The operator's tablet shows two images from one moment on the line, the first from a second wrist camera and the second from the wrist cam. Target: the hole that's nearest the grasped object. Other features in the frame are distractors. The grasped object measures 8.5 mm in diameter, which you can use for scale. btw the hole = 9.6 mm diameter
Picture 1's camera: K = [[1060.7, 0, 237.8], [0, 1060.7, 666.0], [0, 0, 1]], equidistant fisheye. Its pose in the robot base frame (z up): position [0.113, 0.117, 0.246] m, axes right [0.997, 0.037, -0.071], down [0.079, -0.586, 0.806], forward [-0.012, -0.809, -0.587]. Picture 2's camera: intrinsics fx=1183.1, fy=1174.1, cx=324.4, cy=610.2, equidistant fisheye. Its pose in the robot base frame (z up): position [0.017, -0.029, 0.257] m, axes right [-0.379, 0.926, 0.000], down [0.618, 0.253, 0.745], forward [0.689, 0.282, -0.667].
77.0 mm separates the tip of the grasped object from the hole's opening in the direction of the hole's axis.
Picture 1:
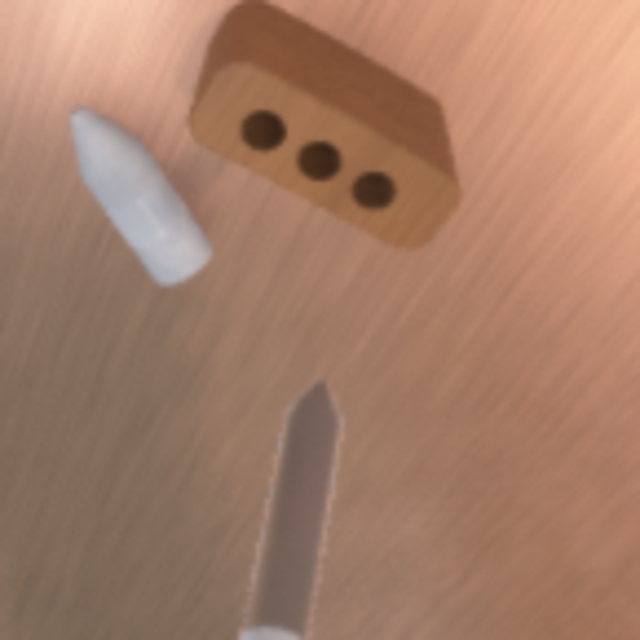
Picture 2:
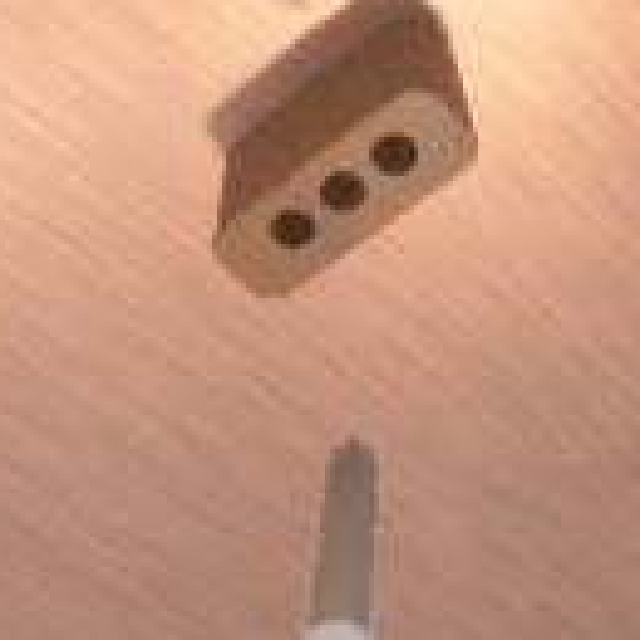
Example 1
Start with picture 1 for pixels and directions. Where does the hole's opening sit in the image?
(319, 161)
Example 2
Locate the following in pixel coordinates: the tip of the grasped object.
(321, 381)
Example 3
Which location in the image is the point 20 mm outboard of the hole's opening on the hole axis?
(318, 206)
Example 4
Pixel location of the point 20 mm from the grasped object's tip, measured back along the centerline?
(303, 481)
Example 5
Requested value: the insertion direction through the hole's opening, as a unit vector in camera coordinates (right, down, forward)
[0.07, -0.81, 0.59]
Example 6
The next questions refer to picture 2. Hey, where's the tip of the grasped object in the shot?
(355, 439)
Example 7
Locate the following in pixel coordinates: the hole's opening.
(342, 192)
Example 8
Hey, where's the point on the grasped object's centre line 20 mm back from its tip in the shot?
(348, 517)
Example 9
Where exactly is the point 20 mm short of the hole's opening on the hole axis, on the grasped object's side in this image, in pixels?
(344, 240)
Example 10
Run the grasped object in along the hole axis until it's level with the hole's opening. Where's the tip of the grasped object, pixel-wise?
(347, 198)
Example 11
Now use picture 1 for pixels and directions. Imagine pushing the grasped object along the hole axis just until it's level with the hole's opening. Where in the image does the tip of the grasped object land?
(325, 155)
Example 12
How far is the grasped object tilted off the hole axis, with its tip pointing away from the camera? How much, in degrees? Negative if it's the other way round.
-6
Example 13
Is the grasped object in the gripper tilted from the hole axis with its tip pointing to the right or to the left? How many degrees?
right, 6°
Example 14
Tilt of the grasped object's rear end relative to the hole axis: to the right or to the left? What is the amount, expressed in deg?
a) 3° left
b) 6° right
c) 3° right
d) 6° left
d
